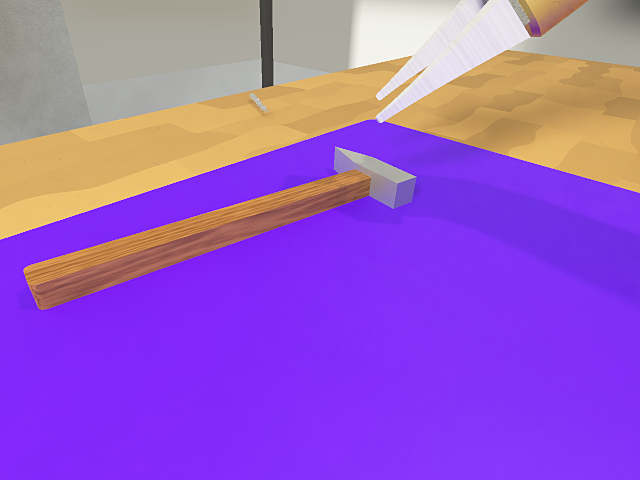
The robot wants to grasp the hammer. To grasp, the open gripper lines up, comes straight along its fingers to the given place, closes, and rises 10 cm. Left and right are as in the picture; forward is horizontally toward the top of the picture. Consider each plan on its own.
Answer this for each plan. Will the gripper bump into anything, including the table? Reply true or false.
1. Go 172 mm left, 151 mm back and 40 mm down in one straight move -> false
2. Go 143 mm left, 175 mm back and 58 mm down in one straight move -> false
